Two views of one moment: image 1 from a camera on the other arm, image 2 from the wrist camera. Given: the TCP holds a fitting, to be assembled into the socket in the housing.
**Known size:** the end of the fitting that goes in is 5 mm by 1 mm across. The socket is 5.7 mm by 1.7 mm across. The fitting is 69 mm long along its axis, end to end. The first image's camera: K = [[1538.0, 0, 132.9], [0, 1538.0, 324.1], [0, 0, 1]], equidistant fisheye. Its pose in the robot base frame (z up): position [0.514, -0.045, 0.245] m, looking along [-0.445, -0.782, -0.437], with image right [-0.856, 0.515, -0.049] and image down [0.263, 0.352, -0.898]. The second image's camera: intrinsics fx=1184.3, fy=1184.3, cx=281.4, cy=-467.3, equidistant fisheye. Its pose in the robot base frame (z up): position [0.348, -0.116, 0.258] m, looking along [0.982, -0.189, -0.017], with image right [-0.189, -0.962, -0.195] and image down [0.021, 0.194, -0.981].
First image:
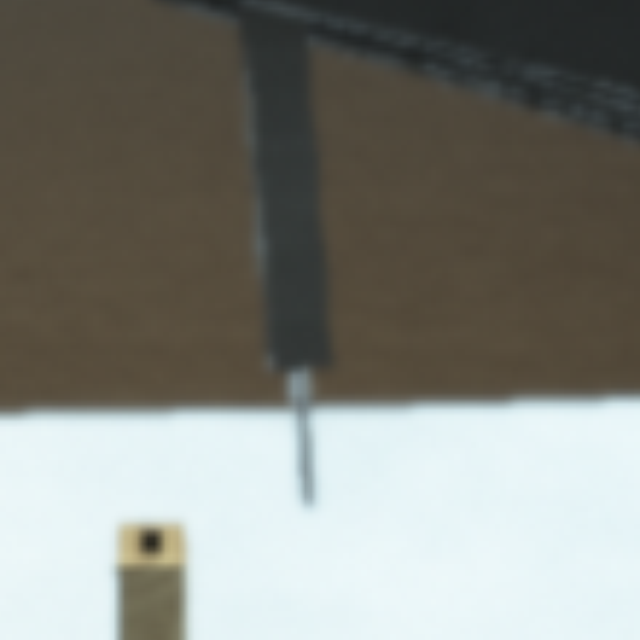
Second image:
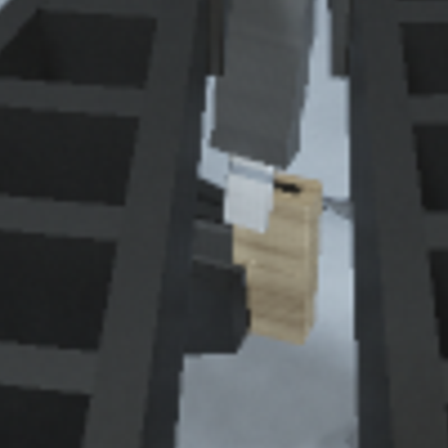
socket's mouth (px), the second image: (278, 185)
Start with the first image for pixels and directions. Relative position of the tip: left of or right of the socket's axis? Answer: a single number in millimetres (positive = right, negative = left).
11.1
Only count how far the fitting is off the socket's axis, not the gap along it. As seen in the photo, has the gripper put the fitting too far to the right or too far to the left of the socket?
It has put it too far to the right.
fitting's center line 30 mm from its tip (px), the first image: (275, 75)
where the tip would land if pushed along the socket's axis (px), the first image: (307, 540)
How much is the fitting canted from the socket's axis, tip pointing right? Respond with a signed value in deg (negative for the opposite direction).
5
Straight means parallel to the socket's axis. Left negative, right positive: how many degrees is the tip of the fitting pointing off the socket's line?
5°
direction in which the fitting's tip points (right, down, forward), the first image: [0.09, 0.98, 0.15]
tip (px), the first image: (308, 499)
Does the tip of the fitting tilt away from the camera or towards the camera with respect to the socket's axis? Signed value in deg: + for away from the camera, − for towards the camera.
-3
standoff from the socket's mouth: 3.1 mm
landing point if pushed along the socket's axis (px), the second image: (244, 244)
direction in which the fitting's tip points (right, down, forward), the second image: [-0.10, 0.99, 0.08]
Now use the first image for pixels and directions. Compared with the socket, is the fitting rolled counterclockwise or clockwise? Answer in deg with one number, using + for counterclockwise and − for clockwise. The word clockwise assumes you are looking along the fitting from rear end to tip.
-1
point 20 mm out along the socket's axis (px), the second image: (283, 45)
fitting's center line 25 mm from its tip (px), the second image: (268, 26)
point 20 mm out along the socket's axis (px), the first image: (151, 265)
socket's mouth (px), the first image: (151, 542)
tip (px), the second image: (244, 224)
